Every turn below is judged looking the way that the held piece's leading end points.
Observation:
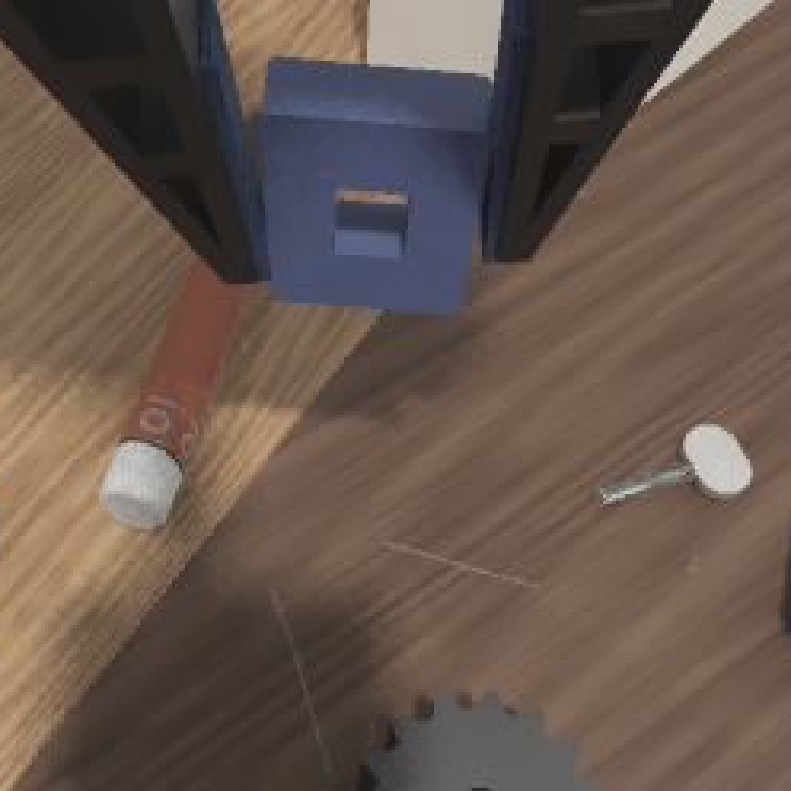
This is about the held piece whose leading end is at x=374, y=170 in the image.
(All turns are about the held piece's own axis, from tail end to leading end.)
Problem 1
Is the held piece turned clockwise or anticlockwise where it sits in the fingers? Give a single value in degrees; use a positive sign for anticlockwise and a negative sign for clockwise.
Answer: -6

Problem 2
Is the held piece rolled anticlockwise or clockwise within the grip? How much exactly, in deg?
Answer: 6° clockwise
